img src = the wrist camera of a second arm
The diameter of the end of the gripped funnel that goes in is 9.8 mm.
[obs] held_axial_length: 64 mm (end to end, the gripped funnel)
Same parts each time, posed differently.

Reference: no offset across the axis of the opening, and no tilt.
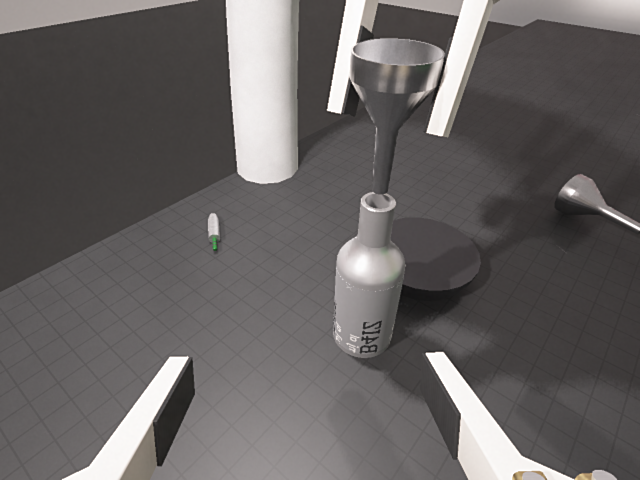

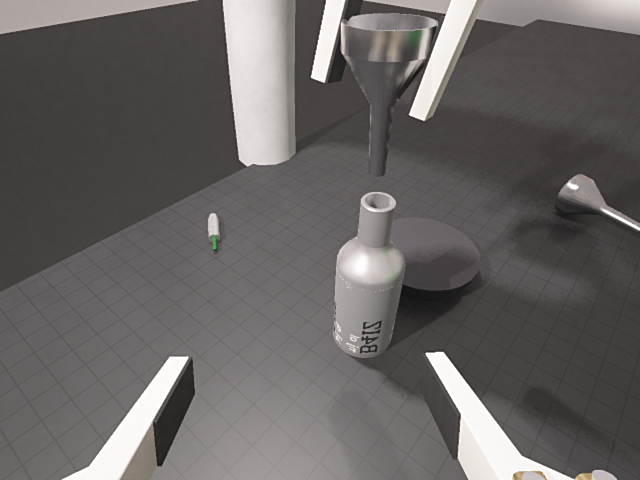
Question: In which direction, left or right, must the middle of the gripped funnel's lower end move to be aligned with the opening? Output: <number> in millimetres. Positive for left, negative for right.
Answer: -2.4
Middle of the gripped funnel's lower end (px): (376, 172)
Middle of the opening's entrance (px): (378, 201)
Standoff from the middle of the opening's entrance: 16.2 mm

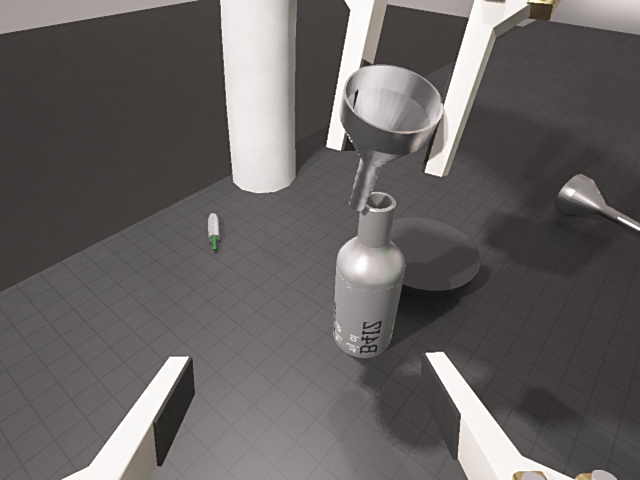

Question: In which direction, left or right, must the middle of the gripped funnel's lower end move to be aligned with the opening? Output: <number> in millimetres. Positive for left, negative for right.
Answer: -10.1
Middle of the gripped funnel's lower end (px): (357, 204)
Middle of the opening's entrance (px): (378, 201)
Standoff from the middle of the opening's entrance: 1.5 mm

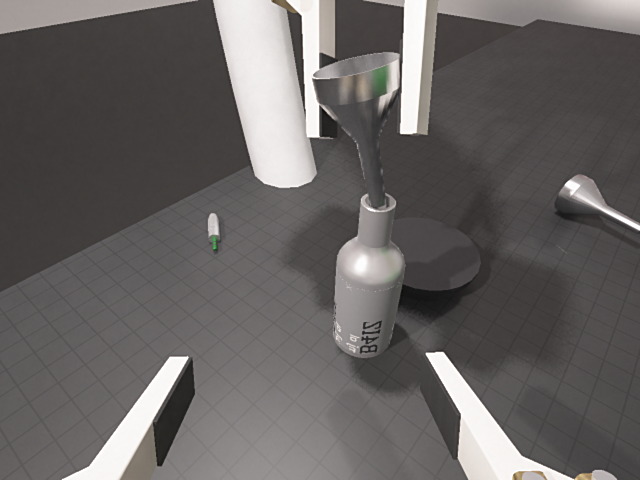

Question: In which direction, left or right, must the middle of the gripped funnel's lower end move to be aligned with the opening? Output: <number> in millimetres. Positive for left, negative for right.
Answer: 0.0
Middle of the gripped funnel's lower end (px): (378, 203)
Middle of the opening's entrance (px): (378, 201)
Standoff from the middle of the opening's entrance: 2.4 mm

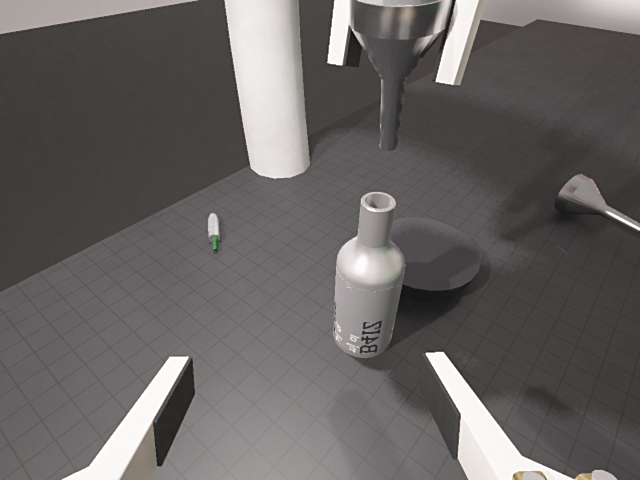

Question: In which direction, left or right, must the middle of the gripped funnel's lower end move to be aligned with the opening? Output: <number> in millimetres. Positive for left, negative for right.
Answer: 1.4
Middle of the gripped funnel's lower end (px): (388, 146)
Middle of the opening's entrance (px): (378, 201)
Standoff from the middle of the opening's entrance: 28.0 mm

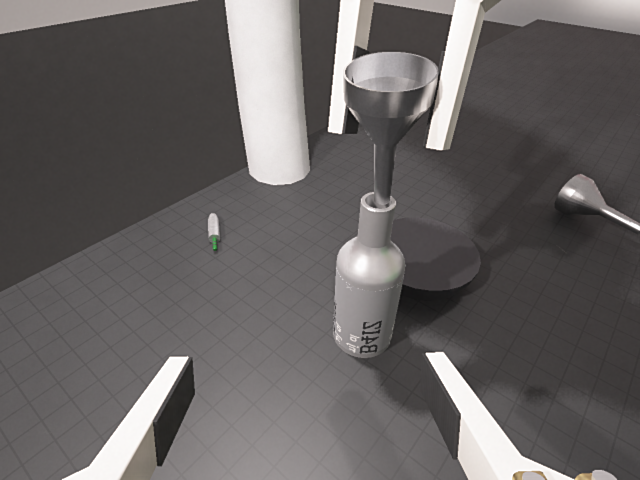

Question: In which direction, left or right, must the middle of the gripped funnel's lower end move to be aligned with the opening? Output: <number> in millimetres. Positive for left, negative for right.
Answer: 1.6
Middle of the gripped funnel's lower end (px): (381, 199)
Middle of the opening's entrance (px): (378, 201)
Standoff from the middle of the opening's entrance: 1.8 mm

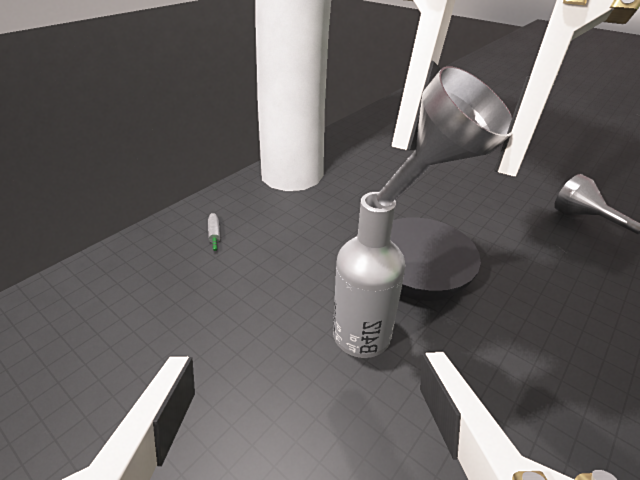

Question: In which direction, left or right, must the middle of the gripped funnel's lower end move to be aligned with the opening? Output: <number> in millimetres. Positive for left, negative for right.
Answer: 2.3
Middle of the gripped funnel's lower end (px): (383, 199)
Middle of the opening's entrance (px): (378, 201)
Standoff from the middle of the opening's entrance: 2.1 mm

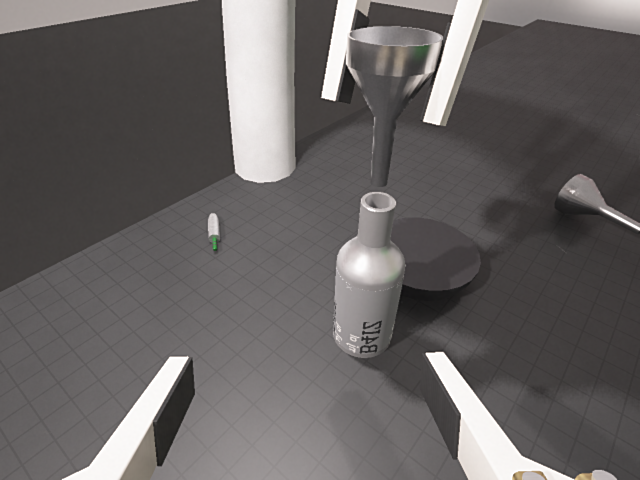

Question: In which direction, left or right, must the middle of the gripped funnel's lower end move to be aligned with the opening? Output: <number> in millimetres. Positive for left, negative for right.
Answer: -0.9
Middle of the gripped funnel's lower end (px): (378, 183)
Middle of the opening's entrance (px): (378, 201)
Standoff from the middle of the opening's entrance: 11.8 mm
